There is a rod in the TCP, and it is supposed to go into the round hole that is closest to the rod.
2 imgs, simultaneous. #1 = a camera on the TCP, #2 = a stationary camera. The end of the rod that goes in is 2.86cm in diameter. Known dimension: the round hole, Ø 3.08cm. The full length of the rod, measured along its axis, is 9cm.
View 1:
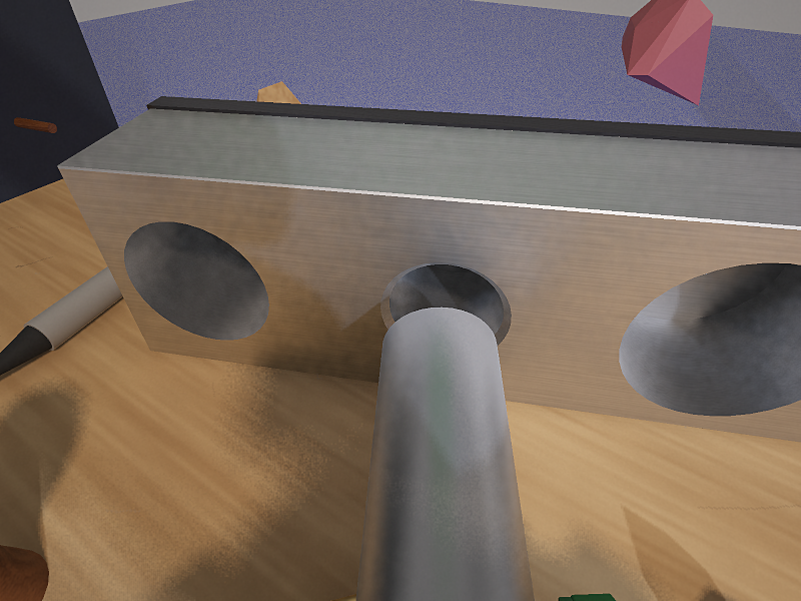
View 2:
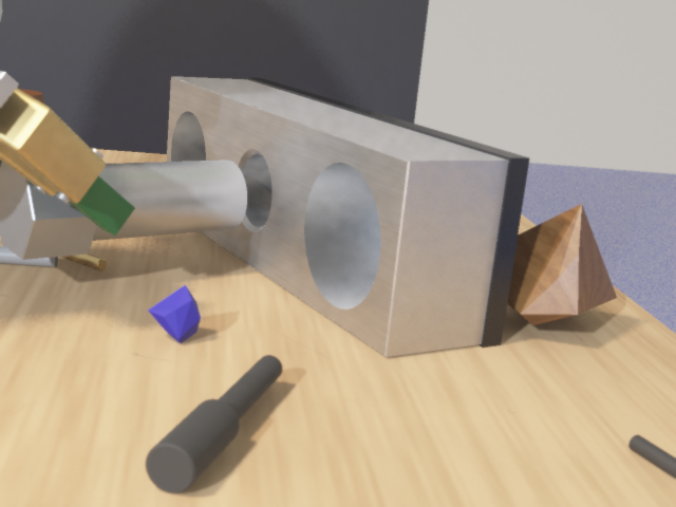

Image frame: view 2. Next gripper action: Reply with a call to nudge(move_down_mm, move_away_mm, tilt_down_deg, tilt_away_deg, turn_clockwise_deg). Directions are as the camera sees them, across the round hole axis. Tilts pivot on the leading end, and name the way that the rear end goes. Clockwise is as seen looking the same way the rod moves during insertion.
nudge(-1.5, -0.3, -1, 8, 0)
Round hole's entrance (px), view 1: [444, 315]
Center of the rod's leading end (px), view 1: [439, 350]
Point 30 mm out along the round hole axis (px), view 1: [428, 406]
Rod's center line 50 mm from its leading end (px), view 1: [443, 560]
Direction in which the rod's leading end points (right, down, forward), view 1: [0.05, -0.65, 0.76]
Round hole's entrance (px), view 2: [252, 190]
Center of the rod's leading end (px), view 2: [227, 194]
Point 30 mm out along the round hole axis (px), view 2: [185, 192]
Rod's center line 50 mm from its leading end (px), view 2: [115, 201]
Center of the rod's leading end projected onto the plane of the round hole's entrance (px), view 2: [252, 194]
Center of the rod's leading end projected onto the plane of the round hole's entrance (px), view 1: [444, 319]
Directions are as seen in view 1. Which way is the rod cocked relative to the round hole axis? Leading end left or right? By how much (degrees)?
Left, 8 deg
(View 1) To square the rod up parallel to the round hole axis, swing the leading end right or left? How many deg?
Right, 8 deg
